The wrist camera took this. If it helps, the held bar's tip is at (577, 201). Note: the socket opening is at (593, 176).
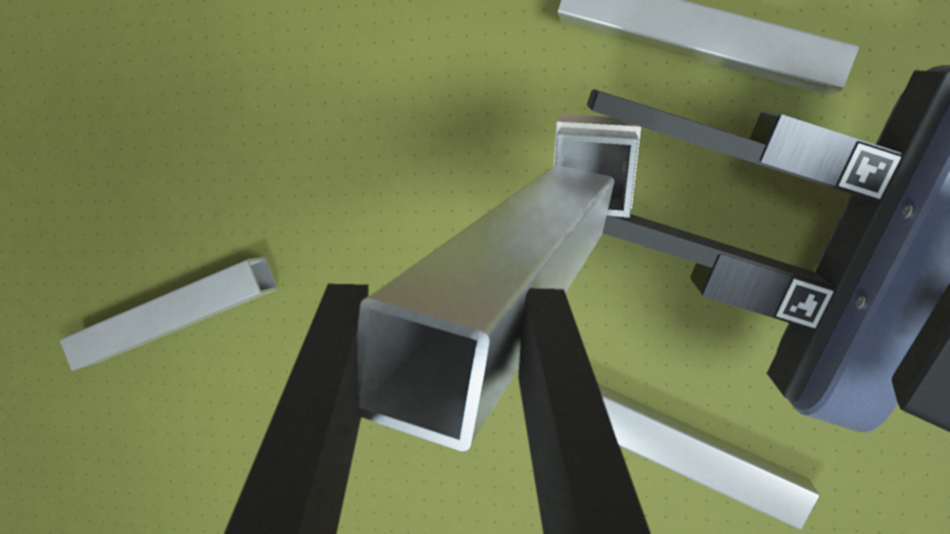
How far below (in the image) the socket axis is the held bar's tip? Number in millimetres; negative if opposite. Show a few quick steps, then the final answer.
Tip at (577, 201), socket at (593, 176)
Gap along the axis ≈ 1.8 mm
Pushed straight in, it lands at (577, 200)
Its miss has a component of 24.7 px toward the bottom of the picture
Scale that way ≈ 3.11 px/mm
Offset = 24.7 / 3.11 = 7.9 mm
So: +7.9

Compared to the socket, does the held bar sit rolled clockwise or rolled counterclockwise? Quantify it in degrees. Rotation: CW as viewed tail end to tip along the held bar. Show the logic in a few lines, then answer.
Across its tip, its midline runs from (546, 194) to (607, 208)
Matched to the socket, that would run from (546, 197) to (608, 204)
So it's rolled about 7° clockwise
So: 7° clockwise

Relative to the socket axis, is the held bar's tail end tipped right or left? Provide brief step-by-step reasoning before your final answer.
Tip at (577, 201)
50 mm back along its center line: (541, 239)
If it were straight, that would be at (570, 241)
The difference has a component of 29.2 px left
At about 3.99 px/mm, that's 29.2 / 3.99 = 7.3 mm
Its tail end leans asin(7.3 / 50) = 8° that way, so its tip points right
So: left

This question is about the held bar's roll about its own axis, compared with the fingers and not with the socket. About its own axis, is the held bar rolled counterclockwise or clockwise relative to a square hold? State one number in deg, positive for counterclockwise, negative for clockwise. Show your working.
Across its tip, its midline runs from (546, 194) to (607, 208)
Square in the fingers, that would run from (546, 198) to (608, 204)
So it's rolled about 7° clockwise
So: -7
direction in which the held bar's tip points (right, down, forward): [0.31, -0.28, 0.91]
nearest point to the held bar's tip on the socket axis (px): (593, 176)
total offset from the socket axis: 9.3 mm
